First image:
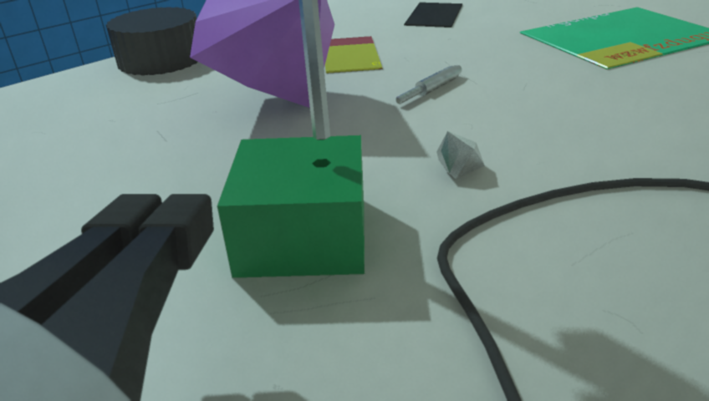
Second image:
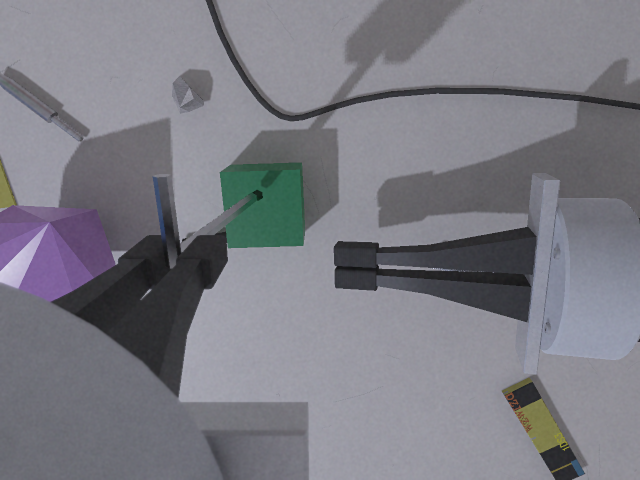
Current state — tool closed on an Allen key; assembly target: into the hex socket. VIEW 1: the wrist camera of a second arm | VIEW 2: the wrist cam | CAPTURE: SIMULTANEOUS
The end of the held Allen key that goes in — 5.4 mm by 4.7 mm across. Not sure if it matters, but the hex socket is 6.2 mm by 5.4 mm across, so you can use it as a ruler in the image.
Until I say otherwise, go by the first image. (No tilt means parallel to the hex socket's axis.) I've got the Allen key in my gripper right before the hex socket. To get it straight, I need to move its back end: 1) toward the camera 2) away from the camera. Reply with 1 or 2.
1
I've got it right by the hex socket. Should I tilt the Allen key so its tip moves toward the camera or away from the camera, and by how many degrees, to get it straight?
Tip away from the camera, 11°
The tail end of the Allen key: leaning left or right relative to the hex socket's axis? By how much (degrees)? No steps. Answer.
left, 1°
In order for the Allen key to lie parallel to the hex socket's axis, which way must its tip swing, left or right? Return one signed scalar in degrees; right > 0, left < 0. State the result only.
-1
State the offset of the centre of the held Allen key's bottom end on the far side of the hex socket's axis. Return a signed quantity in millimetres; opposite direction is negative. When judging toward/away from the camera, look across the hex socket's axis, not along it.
1.3
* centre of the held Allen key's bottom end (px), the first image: (321, 137)
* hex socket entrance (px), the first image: (321, 163)
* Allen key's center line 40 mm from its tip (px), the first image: (308, 2)
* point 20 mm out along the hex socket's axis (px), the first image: (316, 104)
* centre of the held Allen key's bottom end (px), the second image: (252, 197)
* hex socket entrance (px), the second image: (257, 195)
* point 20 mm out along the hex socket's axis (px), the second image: (251, 204)
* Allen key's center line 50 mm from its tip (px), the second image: (209, 230)
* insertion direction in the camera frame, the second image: [0.00, -0.32, 0.95]
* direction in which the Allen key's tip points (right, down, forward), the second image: [0.18, -0.35, 0.92]
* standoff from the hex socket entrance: 8.2 mm
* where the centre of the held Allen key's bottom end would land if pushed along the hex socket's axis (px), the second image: (254, 194)
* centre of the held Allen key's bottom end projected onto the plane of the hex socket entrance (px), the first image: (323, 161)
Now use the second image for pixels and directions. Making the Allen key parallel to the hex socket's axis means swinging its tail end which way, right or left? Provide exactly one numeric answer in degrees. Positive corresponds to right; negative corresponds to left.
11
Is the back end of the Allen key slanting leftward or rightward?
It slants leftward.
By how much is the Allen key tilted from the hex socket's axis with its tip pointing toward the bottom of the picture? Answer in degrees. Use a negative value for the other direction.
-2
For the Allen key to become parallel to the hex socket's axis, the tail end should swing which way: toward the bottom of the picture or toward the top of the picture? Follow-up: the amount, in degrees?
up, 2°
